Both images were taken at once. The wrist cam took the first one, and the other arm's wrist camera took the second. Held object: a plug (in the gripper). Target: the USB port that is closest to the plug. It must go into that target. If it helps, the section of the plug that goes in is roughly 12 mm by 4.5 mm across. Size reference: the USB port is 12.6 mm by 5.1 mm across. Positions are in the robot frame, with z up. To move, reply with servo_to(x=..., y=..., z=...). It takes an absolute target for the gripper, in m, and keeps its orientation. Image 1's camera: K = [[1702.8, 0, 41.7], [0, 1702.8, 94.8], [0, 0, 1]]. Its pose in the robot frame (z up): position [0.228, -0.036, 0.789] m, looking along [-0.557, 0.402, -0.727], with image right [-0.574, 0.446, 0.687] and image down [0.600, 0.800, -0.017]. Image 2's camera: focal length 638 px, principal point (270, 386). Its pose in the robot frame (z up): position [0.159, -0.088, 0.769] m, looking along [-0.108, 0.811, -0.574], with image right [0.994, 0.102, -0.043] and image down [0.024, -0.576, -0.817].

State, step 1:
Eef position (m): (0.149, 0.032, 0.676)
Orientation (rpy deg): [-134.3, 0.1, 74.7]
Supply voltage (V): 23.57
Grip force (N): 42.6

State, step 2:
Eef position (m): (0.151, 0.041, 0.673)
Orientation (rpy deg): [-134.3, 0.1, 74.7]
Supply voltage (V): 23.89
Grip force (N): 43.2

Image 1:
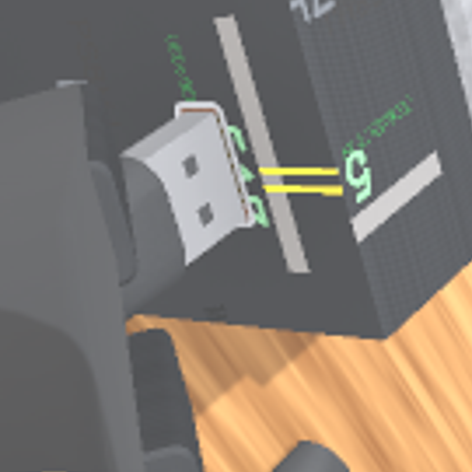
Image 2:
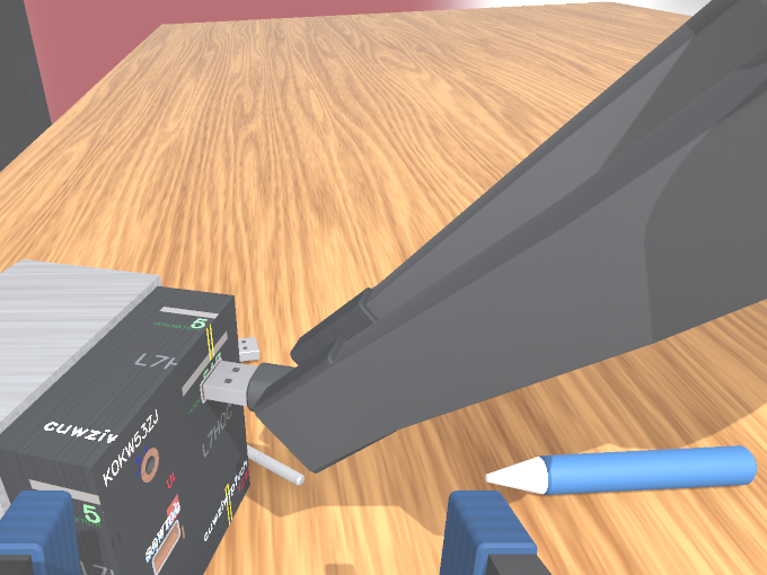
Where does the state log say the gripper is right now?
(0.151, 0.041, 0.673)
